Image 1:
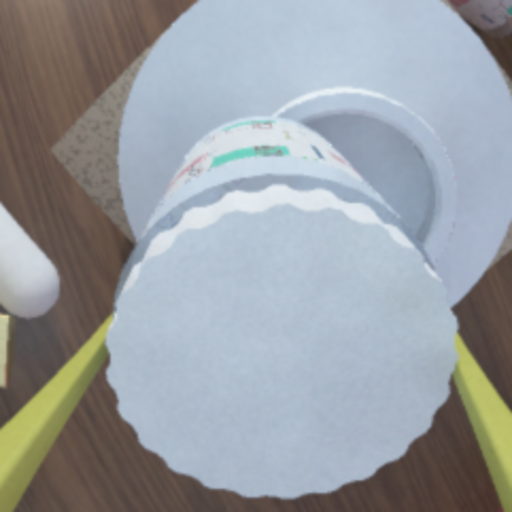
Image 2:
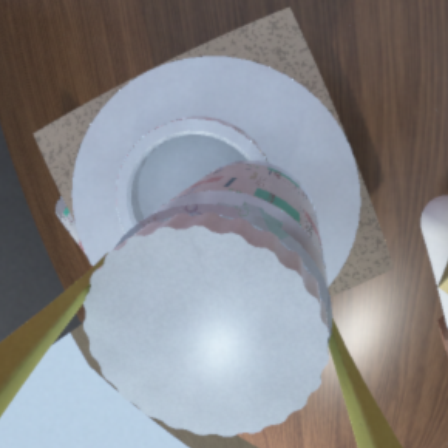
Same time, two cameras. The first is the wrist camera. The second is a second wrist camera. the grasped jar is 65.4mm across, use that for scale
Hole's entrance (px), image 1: (346, 206)
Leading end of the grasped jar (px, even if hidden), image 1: (263, 206)
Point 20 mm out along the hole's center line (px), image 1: (349, 222)
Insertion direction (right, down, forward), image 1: [0.00, -0.18, 0.98]
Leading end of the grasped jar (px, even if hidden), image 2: (250, 225)
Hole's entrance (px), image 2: (194, 202)
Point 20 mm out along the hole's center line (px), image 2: (189, 213)
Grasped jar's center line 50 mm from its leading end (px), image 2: (235, 262)
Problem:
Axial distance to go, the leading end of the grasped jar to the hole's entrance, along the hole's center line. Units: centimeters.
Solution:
Unclear from this far: roughly 0.00 to 1.40 cm. A closer look would settle it.
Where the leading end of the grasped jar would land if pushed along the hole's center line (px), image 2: (250, 222)
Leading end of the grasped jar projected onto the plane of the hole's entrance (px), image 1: (264, 202)
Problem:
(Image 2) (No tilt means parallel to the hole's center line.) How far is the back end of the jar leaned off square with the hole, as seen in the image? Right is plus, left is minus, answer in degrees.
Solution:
-7.3°
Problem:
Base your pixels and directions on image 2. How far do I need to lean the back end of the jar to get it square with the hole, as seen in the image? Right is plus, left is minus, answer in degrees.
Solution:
7.3°
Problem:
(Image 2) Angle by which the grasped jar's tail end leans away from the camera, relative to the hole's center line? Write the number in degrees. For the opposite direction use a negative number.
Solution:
-0.3
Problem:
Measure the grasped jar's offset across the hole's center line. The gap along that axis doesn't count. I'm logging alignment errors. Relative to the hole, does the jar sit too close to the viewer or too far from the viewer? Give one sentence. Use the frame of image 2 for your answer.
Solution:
It sits too far from the viewer.
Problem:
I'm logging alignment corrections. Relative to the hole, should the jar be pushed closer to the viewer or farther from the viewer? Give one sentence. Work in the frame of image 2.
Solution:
It should be pushed closer to the viewer.
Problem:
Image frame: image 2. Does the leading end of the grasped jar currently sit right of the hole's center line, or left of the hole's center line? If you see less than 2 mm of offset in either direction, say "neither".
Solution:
Right
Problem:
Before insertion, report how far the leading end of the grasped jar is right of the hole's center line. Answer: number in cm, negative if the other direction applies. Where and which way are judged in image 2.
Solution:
+2.97
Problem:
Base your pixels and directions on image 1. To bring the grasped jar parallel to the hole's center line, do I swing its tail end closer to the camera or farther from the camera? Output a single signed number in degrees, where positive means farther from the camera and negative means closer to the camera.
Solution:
+0.9
